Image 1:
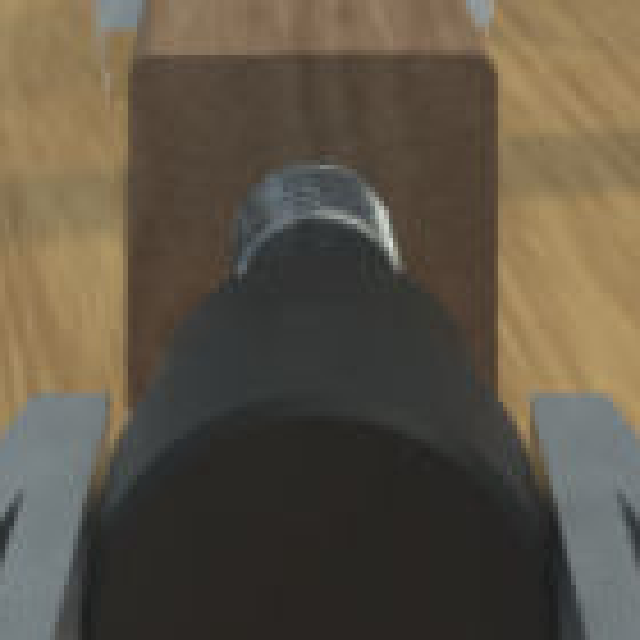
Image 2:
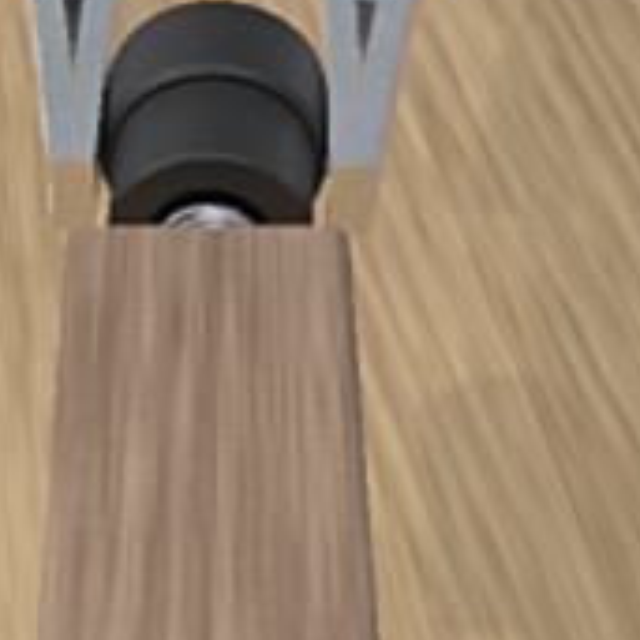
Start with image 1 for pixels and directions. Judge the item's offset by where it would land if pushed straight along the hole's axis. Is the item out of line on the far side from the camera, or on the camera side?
On the camera side, 4 mm.
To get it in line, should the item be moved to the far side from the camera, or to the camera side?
To the far side from the camera, 4 mm.
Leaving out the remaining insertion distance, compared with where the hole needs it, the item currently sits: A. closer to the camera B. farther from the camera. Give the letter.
A
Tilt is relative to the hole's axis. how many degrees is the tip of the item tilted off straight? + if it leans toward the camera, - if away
+2°
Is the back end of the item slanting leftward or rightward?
It slants leftward.
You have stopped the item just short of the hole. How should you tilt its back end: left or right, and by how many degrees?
Right, 2°
